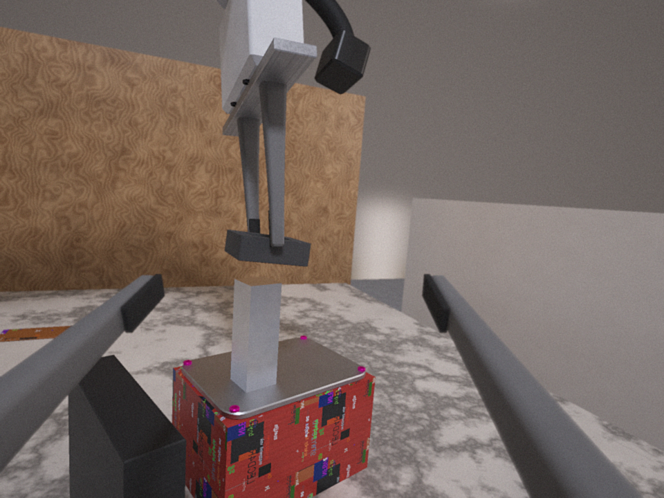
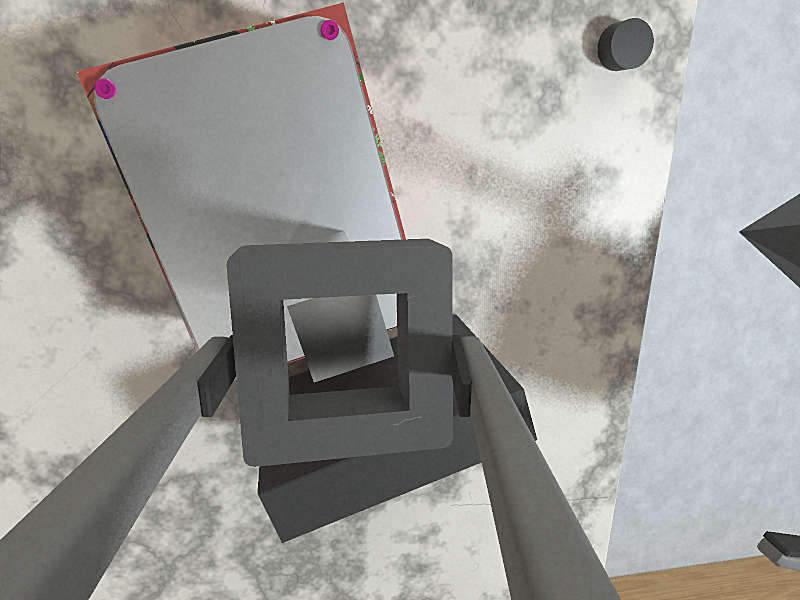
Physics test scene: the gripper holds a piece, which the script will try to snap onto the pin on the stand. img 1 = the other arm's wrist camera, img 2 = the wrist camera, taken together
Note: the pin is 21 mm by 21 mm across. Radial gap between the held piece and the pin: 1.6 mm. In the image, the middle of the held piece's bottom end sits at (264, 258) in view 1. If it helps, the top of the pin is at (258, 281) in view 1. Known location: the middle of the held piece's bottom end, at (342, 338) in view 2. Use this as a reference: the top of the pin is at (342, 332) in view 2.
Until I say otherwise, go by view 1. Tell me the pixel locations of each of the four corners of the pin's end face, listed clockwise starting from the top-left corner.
(234, 278), (264, 276), (281, 283), (251, 286)
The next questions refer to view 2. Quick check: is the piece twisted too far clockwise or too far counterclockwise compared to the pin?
clockwise
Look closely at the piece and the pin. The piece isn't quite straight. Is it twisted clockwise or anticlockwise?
clockwise
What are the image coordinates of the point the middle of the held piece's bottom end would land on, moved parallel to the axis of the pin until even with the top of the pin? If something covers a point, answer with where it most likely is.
(336, 317)
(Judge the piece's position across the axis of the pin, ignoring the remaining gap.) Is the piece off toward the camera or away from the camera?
toward the camera
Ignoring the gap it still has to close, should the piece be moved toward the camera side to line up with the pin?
No
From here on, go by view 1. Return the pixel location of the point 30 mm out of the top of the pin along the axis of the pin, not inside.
(260, 232)
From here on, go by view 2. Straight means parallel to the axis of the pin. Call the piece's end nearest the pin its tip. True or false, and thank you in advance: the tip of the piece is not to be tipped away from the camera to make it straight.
True
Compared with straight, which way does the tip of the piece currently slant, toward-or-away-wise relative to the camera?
Away from the camera
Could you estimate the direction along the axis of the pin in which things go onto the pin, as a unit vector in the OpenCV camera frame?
[-0.20, -0.29, 0.94]
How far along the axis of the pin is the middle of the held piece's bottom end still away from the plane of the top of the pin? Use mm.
13.7 mm
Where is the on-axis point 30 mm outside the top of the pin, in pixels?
(357, 386)
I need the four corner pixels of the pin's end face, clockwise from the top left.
(286, 306), (371, 279), (394, 356), (314, 382)
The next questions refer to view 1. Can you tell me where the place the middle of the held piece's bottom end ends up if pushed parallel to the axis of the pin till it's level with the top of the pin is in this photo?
(263, 280)
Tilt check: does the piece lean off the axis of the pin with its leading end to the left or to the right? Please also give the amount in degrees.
Left, 4.9°
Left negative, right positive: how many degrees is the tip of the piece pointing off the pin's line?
-4.9°
